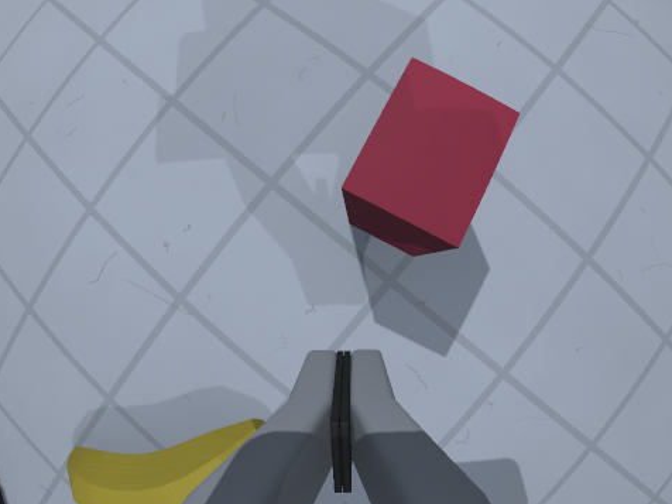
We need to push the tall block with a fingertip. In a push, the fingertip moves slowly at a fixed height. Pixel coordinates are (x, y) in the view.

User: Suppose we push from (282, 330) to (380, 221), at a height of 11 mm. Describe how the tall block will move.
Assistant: It slides along with almost no turn.
